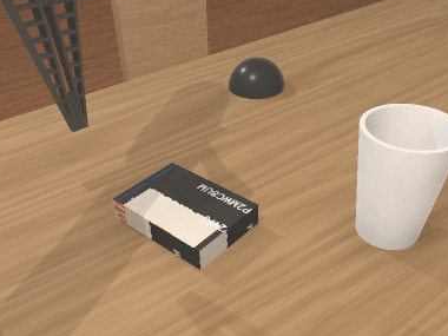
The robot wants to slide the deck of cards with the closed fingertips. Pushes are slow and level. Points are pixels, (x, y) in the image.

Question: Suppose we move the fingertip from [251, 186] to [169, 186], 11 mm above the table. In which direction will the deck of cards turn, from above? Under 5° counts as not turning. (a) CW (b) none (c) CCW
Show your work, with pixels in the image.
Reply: In the image, it goes mostly left.
The center of mass is at [185, 211].
The push's line passes above the center of mass.
Pushing left, above the center of mass, turns it counterclockwise.
Answer: c
